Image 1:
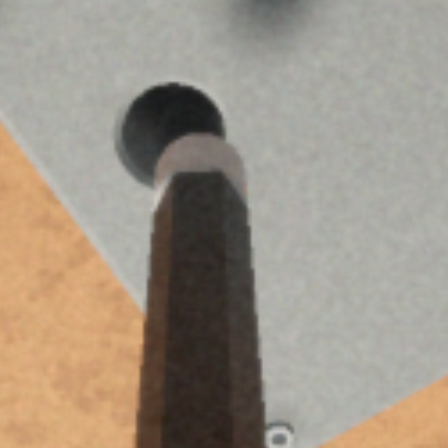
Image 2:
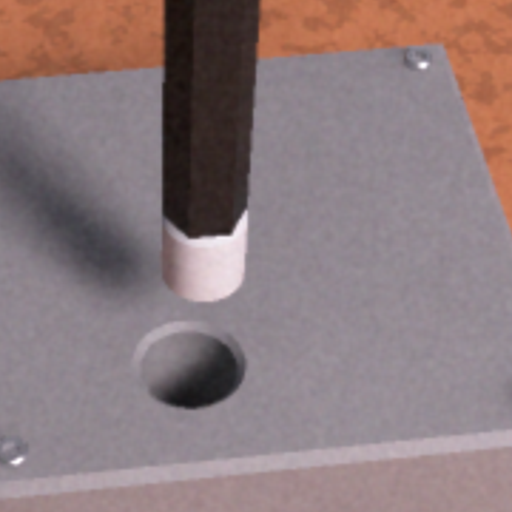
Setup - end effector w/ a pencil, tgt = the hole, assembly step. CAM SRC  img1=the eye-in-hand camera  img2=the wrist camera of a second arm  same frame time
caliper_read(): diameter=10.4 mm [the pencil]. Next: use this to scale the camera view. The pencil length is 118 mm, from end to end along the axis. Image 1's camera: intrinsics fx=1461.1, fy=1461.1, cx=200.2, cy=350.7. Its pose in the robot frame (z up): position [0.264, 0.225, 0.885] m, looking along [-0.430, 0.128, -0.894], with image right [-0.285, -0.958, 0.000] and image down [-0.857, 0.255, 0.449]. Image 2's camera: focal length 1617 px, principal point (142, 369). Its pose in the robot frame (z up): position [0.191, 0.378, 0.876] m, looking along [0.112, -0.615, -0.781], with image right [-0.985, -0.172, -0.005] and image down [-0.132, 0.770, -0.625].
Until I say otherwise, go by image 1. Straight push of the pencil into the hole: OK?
No. Move the pencil 3 mm left. Then push it straight in.
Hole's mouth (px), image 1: (173, 136)
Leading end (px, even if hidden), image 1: (200, 174)
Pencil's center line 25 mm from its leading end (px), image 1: (200, 258)
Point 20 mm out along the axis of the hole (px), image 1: (170, 192)
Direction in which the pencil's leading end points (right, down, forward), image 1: [0.00, -0.45, 0.89]
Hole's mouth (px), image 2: (189, 363)
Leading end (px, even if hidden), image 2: (202, 275)
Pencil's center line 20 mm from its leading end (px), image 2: (206, 161)
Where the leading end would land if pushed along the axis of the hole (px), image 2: (199, 346)
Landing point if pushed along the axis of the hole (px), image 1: (200, 135)
